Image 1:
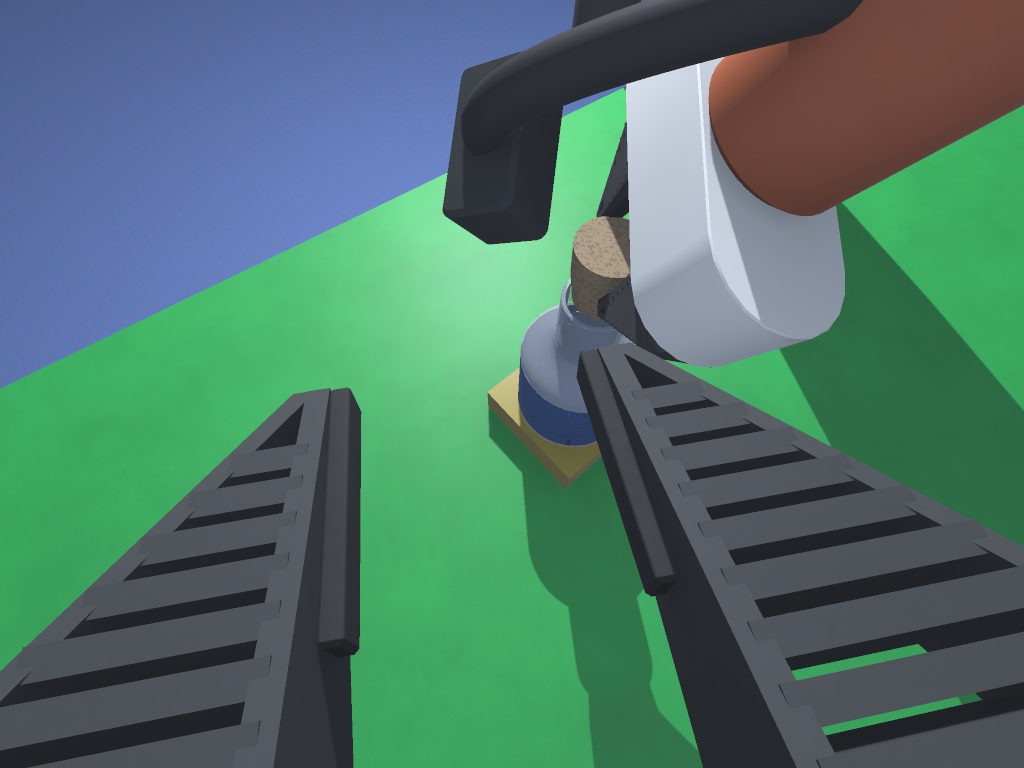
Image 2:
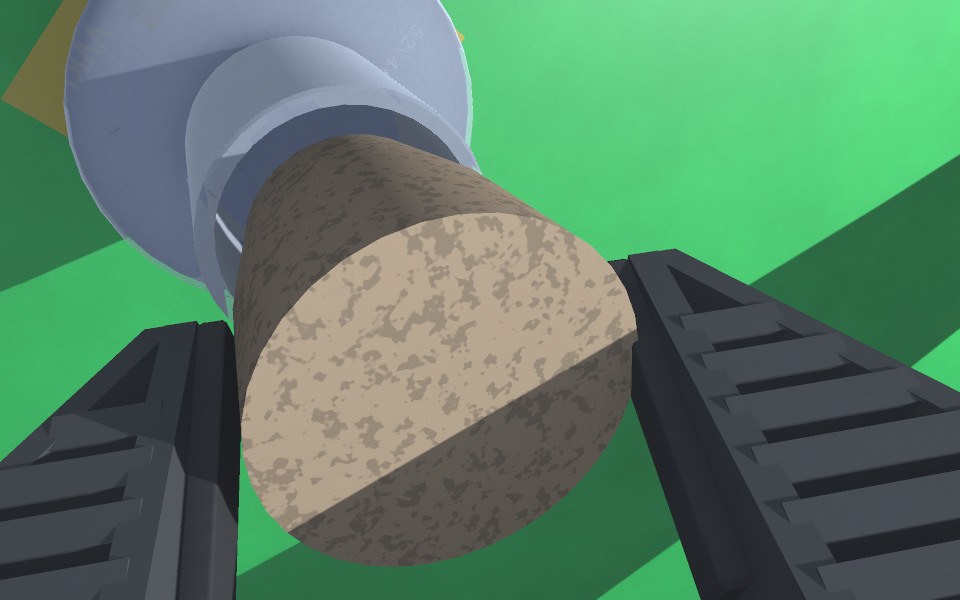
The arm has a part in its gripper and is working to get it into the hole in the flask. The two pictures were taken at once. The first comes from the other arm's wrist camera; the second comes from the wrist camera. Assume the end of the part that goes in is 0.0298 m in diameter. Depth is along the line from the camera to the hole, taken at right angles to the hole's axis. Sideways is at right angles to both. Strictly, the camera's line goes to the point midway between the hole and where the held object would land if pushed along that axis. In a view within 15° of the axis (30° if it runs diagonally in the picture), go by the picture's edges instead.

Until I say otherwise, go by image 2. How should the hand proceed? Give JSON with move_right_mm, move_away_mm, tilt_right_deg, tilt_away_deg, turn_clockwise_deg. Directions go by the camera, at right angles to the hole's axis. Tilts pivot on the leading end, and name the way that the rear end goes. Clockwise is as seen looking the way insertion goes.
{"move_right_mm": -0.1, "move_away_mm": 0.0, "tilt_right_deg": 0, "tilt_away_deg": 0, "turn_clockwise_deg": 0}
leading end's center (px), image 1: (598, 297)
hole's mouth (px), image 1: (598, 299)
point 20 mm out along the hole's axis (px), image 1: (606, 271)
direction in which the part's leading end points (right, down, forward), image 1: [-0.01, 0.46, 0.89]
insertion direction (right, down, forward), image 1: [-0.01, 0.45, 0.89]
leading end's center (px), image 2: (356, 240)
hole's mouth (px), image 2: (352, 236)
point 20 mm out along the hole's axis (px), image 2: (399, 316)
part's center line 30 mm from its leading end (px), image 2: (441, 381)
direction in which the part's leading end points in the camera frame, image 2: [-0.37, -0.44, 0.82]
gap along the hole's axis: 1.4 mm
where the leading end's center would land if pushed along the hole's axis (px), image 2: (353, 235)
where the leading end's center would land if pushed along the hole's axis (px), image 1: (598, 298)
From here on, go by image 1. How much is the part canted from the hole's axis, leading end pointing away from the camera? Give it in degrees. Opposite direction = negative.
-0.4
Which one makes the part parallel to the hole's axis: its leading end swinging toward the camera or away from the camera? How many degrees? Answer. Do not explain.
away, 0.4 deg
